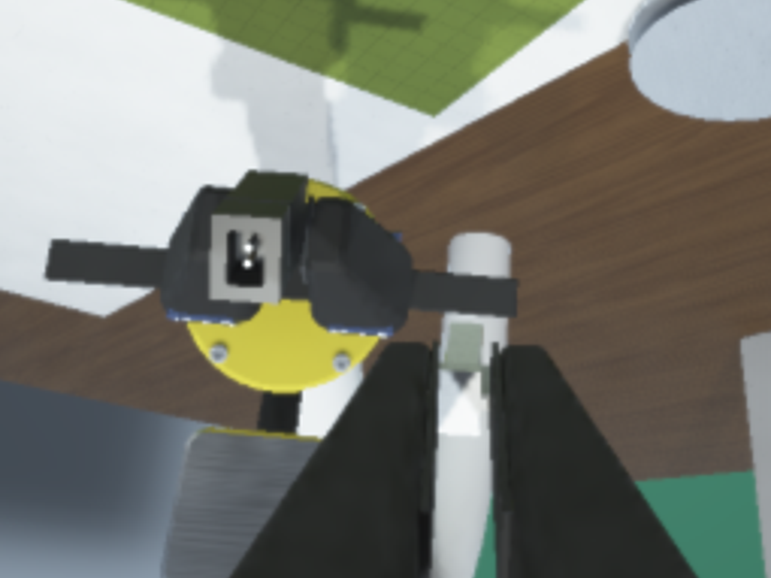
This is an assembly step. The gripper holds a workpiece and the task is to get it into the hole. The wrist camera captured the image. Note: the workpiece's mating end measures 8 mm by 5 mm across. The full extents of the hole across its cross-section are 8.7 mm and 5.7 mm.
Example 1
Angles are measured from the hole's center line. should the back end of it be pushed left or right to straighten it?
right
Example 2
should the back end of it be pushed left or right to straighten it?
right
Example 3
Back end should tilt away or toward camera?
toward
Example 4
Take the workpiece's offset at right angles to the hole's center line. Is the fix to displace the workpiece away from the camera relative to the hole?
No
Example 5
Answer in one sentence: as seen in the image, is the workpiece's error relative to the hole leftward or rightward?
Its error is rightward.
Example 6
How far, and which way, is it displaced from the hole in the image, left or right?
34.7 mm right
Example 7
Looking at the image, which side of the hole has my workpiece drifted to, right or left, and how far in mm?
Right, 34.7 mm
